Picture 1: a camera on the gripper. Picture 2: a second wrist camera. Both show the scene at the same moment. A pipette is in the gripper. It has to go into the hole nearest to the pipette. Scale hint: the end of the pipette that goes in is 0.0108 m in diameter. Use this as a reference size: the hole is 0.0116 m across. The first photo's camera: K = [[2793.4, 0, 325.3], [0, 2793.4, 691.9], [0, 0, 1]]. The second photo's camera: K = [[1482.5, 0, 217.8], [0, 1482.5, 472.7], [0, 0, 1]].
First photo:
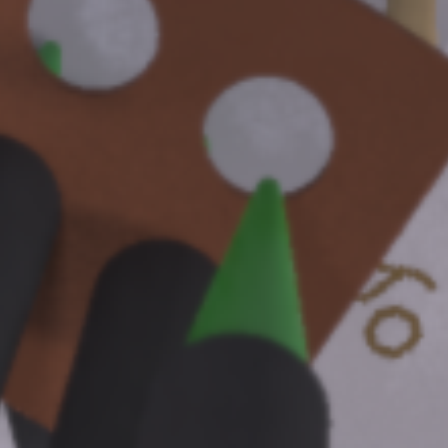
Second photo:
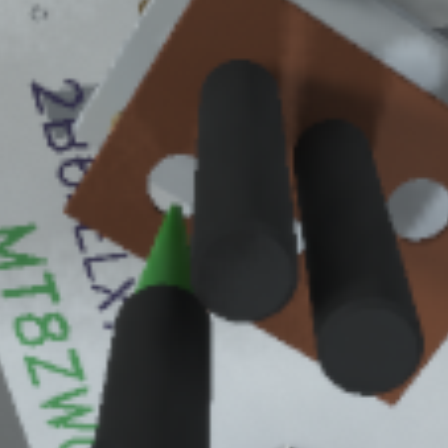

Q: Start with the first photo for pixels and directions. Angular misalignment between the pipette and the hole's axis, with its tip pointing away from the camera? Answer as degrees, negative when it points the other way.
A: 0
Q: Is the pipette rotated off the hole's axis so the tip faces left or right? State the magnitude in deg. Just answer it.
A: 0°
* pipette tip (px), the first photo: (268, 189)
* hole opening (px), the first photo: (267, 141)
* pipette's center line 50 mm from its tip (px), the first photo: (236, 427)
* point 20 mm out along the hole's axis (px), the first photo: (256, 216)
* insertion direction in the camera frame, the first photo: [0.03, -0.48, 0.88]
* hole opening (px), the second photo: (181, 188)
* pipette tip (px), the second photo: (175, 209)
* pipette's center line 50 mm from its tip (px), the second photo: (163, 334)
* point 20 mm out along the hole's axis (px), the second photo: (178, 229)
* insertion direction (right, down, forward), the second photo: [0.01, -0.49, 0.87]
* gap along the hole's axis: 11.9 mm
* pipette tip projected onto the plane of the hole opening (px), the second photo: (177, 186)
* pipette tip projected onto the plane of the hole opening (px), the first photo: (274, 146)
